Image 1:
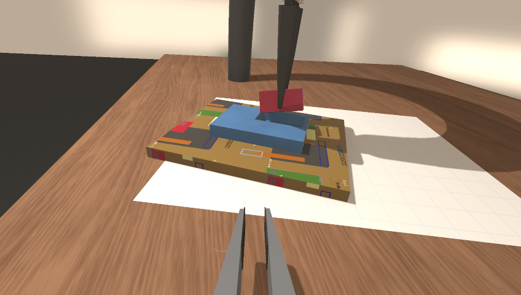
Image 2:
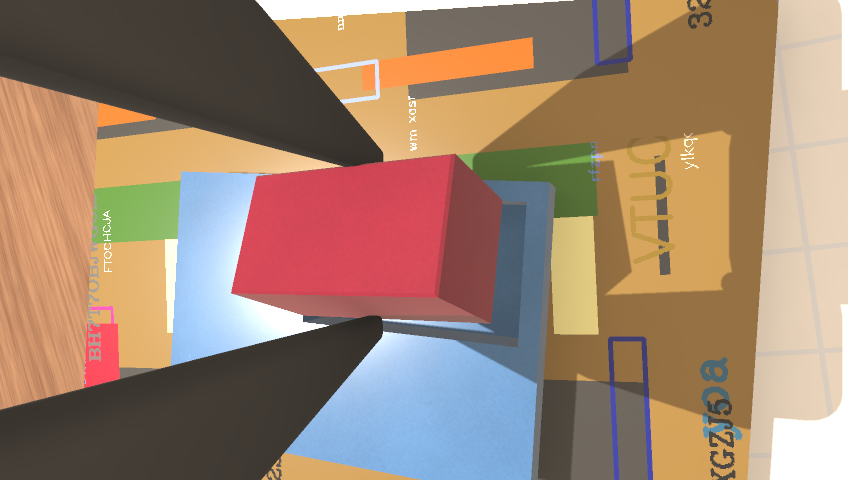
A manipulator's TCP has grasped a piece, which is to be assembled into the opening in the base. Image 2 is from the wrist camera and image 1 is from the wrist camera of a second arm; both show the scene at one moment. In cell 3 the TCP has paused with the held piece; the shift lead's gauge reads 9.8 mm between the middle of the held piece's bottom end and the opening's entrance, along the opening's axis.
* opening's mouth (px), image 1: (281, 118)
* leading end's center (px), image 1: (282, 111)
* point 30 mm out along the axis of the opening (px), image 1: (283, 97)
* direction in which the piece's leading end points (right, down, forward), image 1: [0.06, 0.98, 0.17]
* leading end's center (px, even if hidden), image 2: (398, 262)
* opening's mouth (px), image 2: (407, 265)
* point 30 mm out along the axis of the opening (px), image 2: (364, 270)
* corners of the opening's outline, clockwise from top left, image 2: (310, 193), (526, 201), (517, 347), (302, 322)
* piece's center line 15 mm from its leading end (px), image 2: (366, 245)
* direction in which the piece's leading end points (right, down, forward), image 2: [0.47, 0.30, 0.83]
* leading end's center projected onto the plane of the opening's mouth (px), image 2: (410, 261)
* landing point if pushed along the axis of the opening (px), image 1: (281, 117)
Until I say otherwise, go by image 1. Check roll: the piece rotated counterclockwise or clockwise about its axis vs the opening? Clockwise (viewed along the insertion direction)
counterclockwise
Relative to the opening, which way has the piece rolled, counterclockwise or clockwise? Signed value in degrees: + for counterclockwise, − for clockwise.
3
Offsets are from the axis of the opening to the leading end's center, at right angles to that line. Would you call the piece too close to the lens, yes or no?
No
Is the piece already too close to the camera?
No
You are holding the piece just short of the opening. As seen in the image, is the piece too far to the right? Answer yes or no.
Yes
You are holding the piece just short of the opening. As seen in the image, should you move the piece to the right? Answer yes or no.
No
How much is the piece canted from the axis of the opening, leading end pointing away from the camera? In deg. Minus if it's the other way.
-18
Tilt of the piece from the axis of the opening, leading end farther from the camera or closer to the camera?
closer
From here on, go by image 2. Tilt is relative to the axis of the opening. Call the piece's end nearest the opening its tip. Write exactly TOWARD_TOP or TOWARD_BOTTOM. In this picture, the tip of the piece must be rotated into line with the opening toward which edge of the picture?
TOWARD_TOP
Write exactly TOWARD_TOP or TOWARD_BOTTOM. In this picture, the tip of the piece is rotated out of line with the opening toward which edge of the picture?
TOWARD_BOTTOM
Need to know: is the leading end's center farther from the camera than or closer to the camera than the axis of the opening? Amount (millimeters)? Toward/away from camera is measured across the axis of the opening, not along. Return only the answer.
0.9 mm closer
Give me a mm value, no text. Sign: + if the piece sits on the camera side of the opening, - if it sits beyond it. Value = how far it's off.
0.9
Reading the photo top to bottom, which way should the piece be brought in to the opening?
Toward the bottom
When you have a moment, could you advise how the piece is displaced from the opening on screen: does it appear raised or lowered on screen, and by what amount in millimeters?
Raised, 1.2 mm
